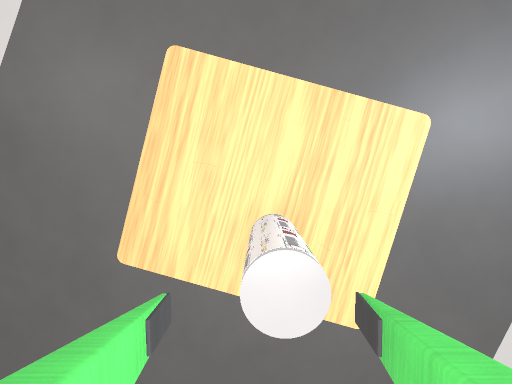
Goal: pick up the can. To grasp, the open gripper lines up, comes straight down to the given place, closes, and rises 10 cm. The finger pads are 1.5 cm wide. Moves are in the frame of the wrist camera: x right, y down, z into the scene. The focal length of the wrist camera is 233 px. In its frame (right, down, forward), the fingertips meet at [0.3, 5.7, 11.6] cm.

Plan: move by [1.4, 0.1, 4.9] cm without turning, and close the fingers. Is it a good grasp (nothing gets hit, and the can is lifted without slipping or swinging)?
Yes.

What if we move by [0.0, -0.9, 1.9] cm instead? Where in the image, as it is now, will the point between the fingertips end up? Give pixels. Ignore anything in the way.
[261, 274]

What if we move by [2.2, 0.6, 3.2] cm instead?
[296, 291]

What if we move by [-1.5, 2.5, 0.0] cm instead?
[233, 357]

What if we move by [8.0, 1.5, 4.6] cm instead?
[375, 295]

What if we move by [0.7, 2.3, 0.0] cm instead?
[276, 353]

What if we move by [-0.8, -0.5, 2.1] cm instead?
[248, 280]

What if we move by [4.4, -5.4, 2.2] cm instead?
[336, 197]
